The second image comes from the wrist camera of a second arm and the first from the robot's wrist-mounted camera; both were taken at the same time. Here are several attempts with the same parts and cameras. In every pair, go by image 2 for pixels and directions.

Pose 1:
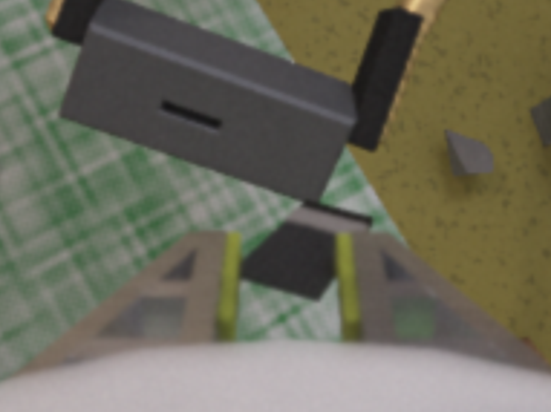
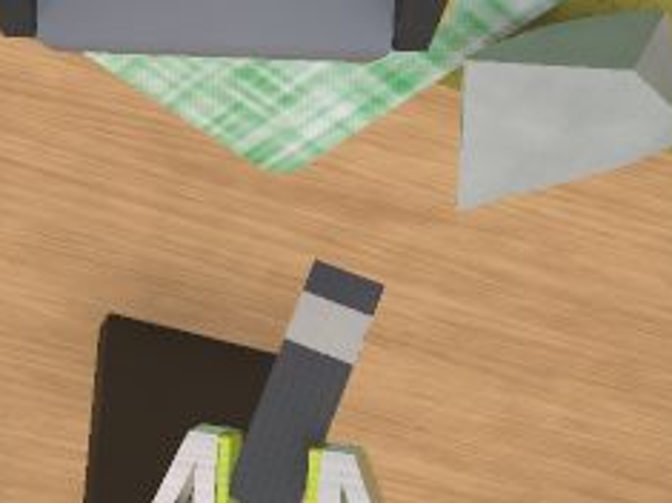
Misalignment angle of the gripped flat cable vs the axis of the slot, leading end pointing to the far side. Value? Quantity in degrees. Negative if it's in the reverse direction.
9.7
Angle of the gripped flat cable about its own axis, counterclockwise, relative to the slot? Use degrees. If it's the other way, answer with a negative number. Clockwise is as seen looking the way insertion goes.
11.6
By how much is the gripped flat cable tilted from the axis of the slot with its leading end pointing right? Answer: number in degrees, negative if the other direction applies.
18.5
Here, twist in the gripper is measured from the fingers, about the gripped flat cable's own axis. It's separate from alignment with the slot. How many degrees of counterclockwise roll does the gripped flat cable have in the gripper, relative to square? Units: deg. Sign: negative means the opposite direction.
-11.7
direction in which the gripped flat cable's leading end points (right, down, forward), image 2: [0.37, -0.93, 0.05]

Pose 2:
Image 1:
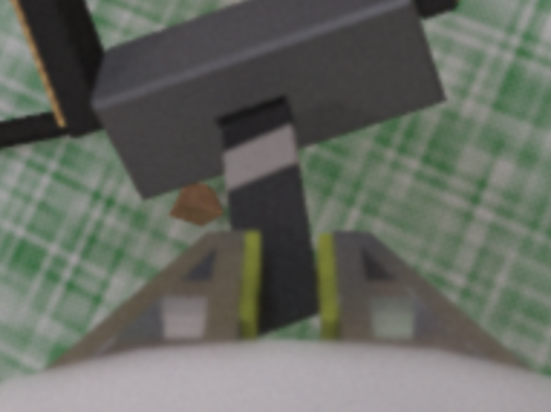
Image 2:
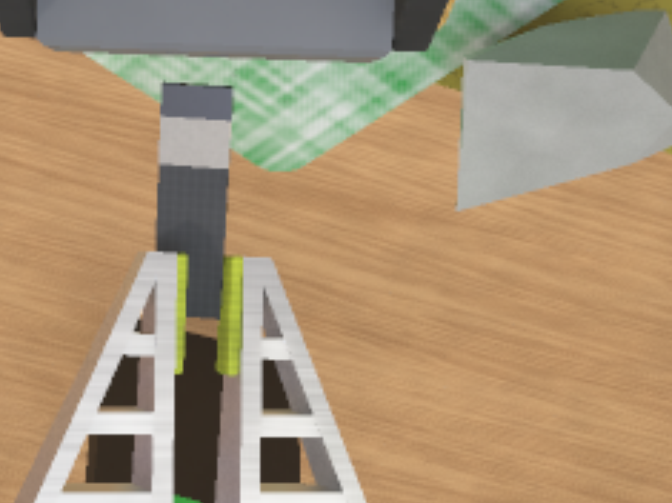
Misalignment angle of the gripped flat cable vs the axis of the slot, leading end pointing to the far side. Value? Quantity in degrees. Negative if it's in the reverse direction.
-12.2
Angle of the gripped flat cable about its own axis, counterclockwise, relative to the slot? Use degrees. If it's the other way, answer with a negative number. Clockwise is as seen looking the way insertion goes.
6.4
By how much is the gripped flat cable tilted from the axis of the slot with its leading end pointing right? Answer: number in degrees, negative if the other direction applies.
0.2
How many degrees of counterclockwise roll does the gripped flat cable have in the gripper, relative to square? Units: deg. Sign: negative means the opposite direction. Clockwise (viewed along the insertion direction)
25.6
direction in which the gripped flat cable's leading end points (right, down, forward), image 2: [0.03, -0.96, -0.28]

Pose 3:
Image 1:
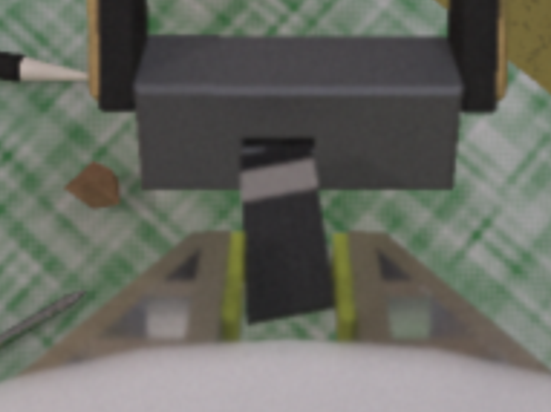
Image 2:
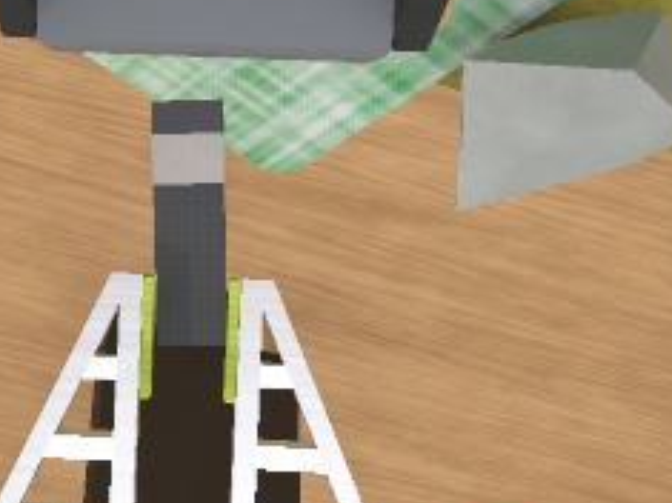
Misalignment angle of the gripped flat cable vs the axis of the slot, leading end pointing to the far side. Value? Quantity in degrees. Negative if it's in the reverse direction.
0.7
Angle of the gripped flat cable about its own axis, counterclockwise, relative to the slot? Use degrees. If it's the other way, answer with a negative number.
10.8
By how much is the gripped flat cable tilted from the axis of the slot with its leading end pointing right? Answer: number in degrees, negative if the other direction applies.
-3.7
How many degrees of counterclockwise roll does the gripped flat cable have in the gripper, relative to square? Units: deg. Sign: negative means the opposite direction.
10.8
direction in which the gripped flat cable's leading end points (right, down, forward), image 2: [-0.02, -1.00, -0.06]

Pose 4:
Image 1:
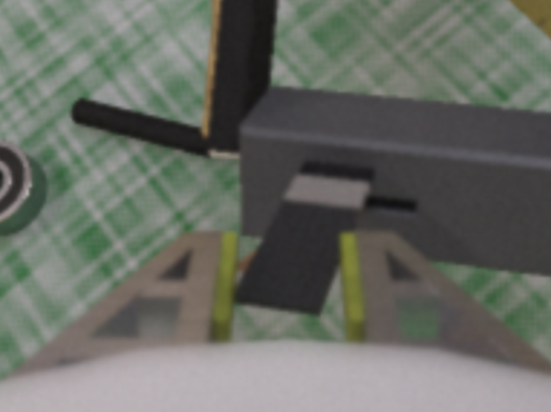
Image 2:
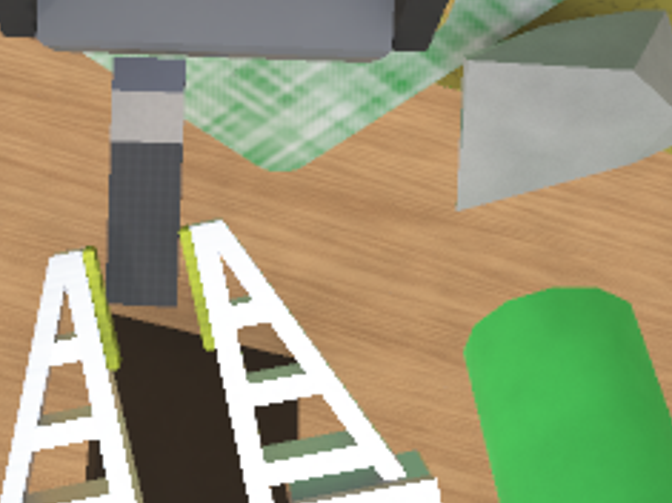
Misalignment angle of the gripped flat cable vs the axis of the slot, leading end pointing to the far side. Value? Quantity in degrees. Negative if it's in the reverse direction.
-1.3
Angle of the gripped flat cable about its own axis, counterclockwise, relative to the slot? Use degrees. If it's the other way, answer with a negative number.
0.0
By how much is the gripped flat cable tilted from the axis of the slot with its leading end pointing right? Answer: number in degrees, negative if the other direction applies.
-0.4
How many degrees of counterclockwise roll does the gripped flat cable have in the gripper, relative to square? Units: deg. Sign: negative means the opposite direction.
0.2
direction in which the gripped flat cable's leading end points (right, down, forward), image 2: [0.03, -0.99, -0.10]

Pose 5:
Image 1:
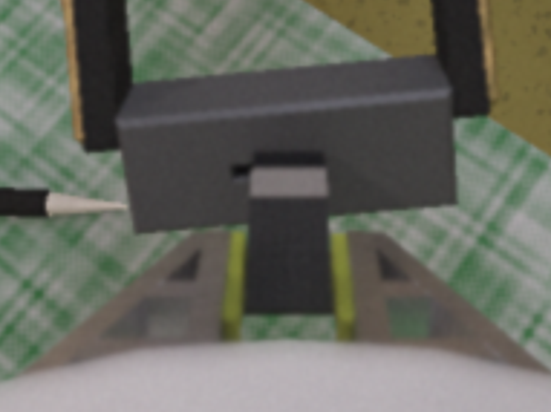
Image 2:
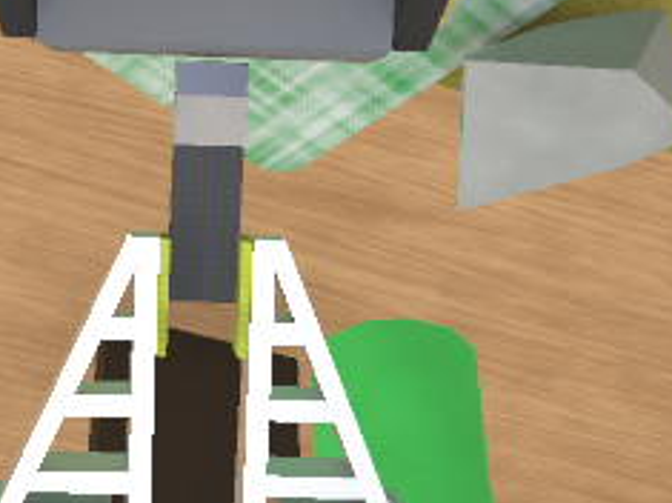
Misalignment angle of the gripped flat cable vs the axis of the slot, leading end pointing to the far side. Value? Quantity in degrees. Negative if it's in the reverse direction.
-7.4
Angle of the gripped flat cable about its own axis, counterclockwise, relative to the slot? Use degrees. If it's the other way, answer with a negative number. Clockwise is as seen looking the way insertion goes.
-6.1
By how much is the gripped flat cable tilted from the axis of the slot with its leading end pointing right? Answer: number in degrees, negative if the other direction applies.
0.3
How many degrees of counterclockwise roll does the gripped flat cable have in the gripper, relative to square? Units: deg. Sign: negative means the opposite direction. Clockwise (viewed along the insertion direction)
0.0
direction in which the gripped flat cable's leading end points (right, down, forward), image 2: [0.04, -0.98, -0.20]

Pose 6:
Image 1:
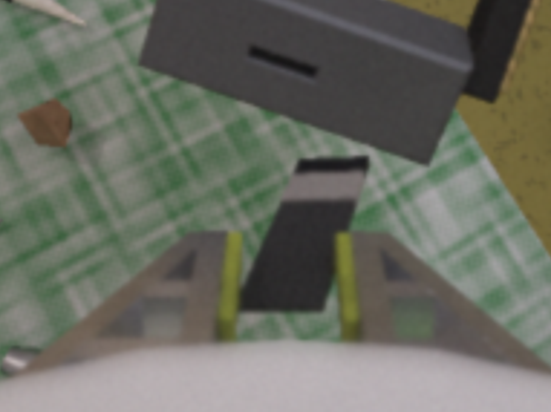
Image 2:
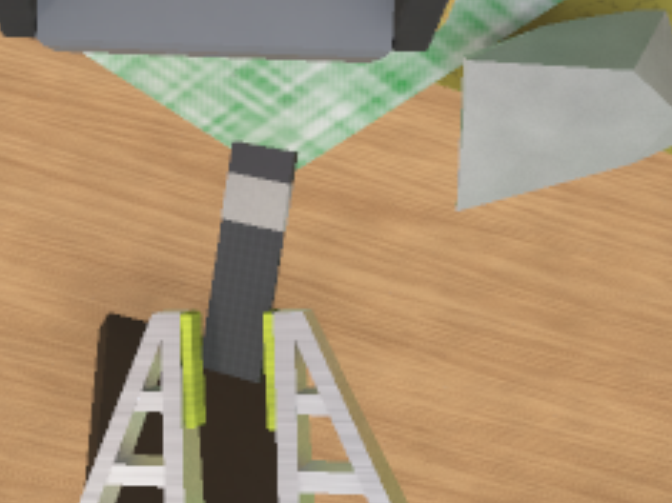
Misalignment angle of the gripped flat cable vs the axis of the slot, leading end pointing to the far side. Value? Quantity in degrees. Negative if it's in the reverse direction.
-3.5
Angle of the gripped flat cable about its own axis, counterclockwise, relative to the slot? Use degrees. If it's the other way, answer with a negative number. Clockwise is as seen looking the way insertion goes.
27.4
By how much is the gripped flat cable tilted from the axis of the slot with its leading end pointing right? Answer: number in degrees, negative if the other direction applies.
6.0
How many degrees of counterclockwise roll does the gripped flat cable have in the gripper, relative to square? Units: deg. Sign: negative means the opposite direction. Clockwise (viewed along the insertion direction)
9.3
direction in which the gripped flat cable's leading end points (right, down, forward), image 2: [0.14, -0.98, -0.14]
